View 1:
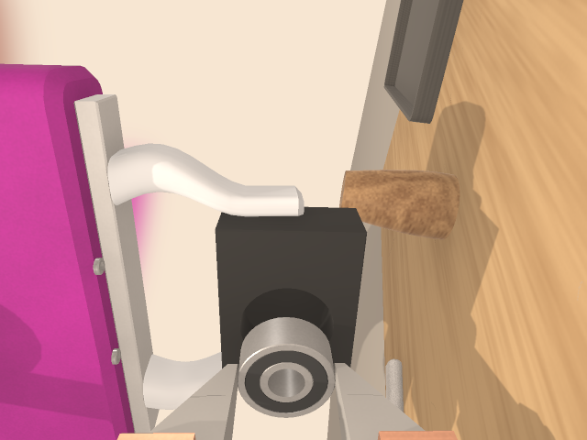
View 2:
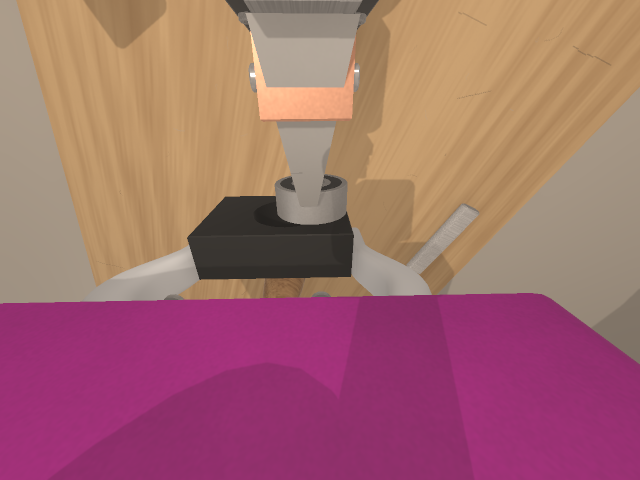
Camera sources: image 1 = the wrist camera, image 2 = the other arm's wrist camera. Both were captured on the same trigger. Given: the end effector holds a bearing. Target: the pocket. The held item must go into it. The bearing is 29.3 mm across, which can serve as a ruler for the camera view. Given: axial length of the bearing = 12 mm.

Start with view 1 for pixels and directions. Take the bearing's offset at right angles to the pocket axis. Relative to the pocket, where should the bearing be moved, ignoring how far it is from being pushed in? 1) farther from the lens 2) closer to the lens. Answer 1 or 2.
2
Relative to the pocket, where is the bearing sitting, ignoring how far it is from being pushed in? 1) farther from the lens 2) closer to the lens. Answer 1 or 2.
1
